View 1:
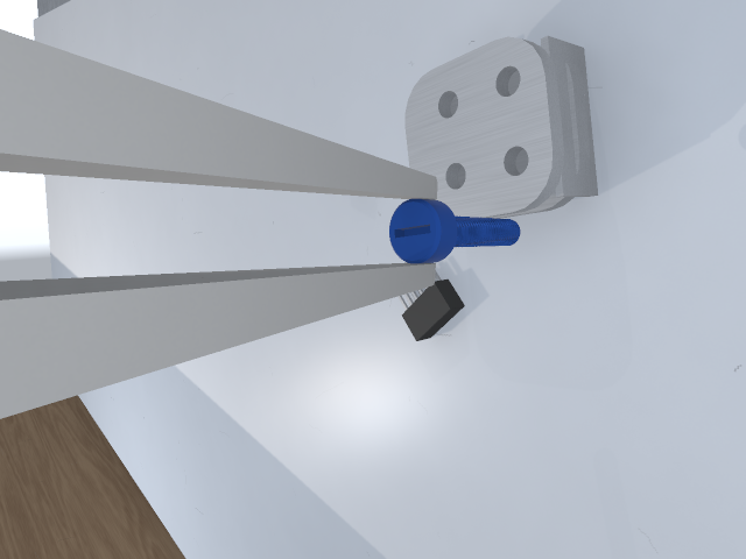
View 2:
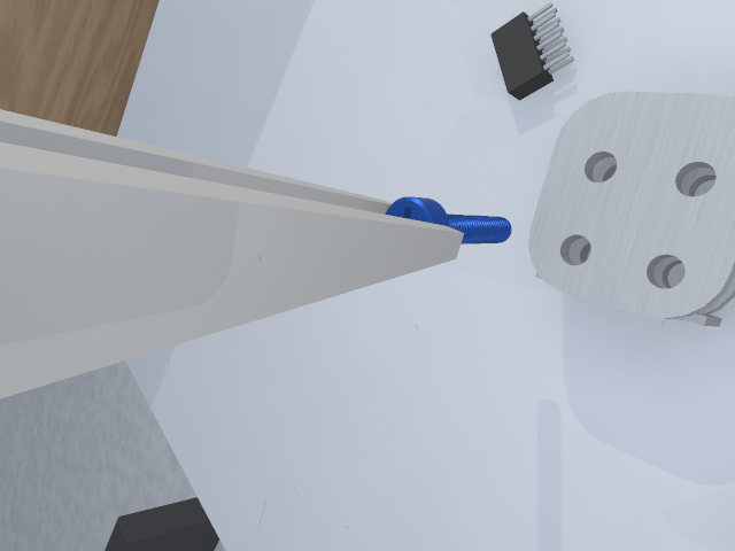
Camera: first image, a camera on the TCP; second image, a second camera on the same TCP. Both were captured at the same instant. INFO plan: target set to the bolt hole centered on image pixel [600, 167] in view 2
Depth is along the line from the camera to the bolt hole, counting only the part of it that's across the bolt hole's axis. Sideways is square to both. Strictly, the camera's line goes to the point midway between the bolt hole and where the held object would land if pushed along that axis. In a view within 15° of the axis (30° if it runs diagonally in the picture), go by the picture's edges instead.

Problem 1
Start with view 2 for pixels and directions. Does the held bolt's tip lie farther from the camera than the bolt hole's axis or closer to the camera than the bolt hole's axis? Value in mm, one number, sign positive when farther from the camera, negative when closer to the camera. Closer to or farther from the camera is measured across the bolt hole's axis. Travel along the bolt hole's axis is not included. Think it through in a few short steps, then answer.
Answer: View 2: leading end at (500, 229), bolt hole at (600, 167)
View 1: leading end at (508, 232), bolt hole at (455, 176)
Let g be the gap along the axis, d the offset away from view 2's camera, and s the offset downward in view 2
s ≈ 33.9 mm
In view 2 it looks 14.7 mm out along the axis: 0.41 g + 0.89 d - 0.18 s = 14.7
In view 1 it looks -20.3 mm out along the axis: 0.65 g - 0.76 s = -20.3
Solving: g = 8.4 mm, d = 19.5 mm
Answer: 19.5
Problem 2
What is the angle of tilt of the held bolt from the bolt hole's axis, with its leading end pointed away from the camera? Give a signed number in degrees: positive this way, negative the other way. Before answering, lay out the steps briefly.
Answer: Leading end at (500, 229)
20 mm back along its center line: (472, 229)
If it were straight, that would be at (471, 221)
The difference has a component of 3.4 px closer to the camera
At about 2.46 px/mm, that's 3.4 / 2.46 = 1.4 mm
Its back end leans asin(1.4 / 20) = 4° that way, so its leading end points farther from the camera
Answer: 4
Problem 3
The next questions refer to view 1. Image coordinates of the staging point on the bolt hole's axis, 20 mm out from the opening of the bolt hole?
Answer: (422, 175)
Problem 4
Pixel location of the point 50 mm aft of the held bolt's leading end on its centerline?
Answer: (428, 231)
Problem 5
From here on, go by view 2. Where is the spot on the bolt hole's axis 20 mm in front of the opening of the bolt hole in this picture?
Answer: (578, 152)
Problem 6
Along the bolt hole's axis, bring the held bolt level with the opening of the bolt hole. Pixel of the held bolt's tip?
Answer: (510, 232)
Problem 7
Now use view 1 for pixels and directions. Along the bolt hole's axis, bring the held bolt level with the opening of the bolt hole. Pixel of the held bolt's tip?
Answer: (521, 231)
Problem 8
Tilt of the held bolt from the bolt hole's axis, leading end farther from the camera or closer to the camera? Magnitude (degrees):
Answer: farther, 7°
